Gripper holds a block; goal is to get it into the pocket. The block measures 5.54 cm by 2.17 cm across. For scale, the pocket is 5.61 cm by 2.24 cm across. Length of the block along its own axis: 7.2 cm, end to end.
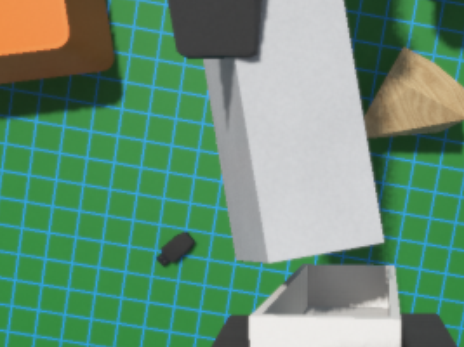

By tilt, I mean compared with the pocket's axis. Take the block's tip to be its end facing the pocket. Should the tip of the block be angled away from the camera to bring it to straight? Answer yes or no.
yes

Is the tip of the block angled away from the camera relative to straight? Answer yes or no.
no

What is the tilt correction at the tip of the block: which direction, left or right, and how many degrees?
Left, 9.3°

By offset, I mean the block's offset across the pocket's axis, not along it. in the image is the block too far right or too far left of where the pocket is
too far left

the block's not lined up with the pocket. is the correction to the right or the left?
to the right
